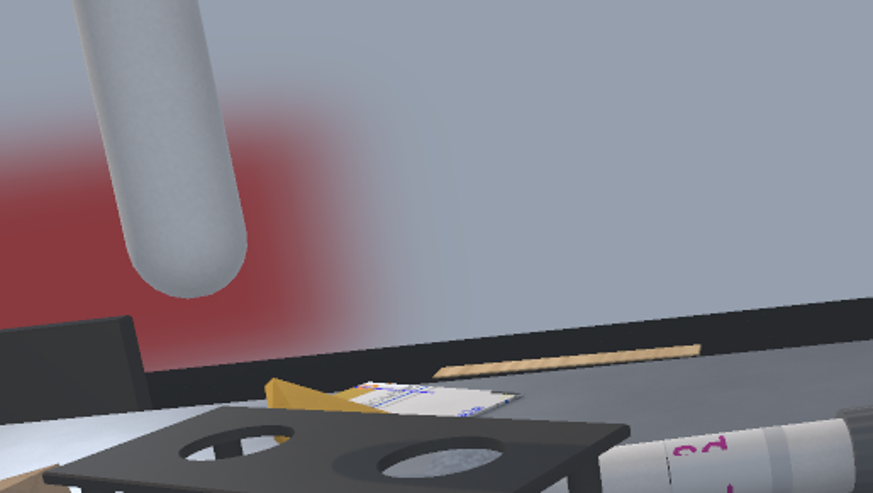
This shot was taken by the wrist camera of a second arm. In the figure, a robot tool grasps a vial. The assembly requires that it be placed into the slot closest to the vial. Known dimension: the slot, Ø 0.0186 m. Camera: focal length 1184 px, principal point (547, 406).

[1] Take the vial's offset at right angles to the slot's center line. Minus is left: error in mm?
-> -1.2 mm
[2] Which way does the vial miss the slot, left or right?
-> left
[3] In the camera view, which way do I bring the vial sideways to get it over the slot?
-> To the right
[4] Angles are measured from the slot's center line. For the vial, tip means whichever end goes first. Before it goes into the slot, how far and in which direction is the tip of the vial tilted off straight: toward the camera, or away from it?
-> 8° toward the camera
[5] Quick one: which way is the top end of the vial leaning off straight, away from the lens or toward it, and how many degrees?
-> Away from the lens, 8°
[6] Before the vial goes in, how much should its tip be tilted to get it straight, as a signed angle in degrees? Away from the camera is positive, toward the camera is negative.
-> +8°
